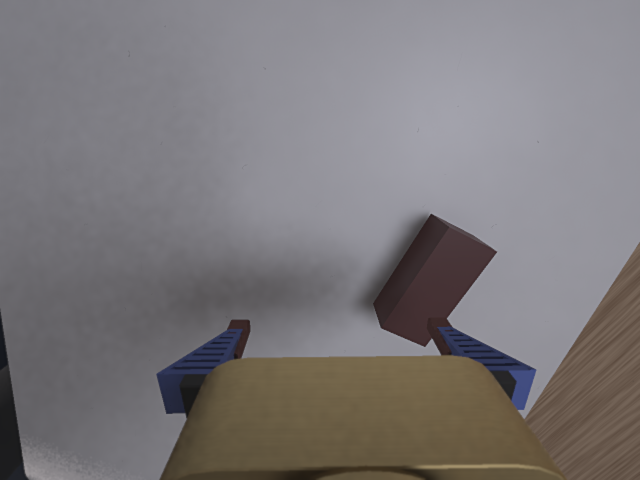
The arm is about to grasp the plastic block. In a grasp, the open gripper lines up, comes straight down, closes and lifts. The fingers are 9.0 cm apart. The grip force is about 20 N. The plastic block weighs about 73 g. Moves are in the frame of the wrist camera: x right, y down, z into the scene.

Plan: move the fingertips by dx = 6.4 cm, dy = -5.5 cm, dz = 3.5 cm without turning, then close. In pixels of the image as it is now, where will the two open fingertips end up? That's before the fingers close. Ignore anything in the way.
[365, 222] and [509, 220]

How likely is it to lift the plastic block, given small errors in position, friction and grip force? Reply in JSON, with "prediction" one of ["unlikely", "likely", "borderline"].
{"prediction": "unlikely"}
